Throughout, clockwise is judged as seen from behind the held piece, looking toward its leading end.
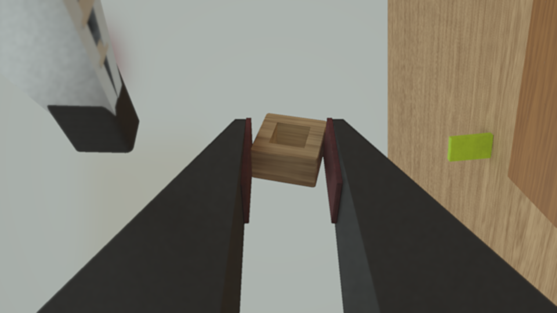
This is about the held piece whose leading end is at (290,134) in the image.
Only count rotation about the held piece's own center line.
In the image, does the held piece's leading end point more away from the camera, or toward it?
toward
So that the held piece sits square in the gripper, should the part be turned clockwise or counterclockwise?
clockwise
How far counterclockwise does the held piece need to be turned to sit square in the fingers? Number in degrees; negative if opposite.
-14
